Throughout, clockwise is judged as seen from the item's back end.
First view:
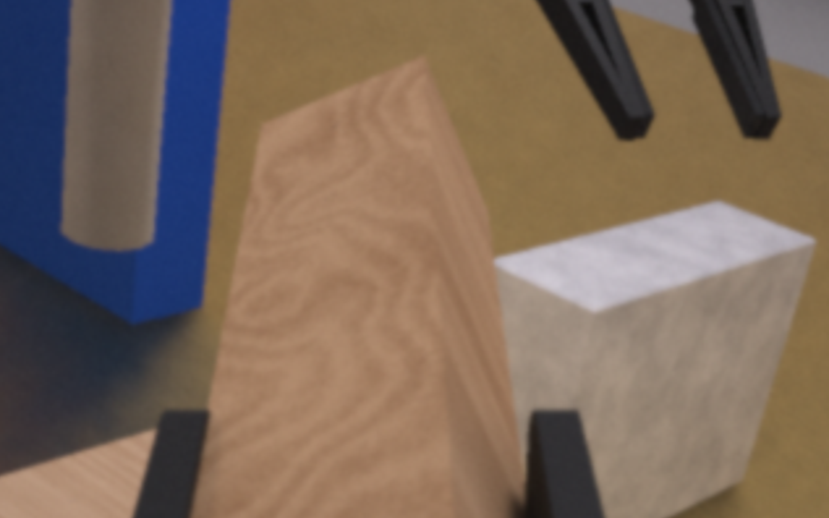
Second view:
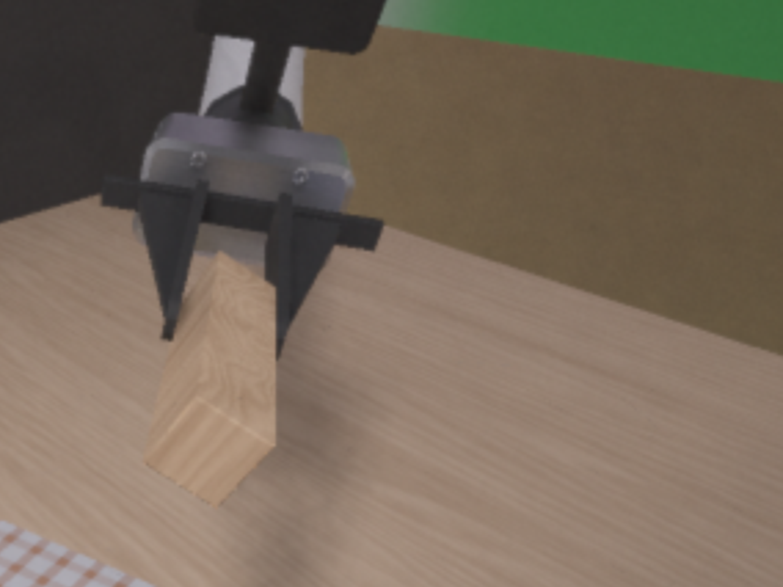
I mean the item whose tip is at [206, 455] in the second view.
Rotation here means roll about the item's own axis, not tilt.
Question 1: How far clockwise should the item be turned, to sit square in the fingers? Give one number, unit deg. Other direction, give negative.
+23
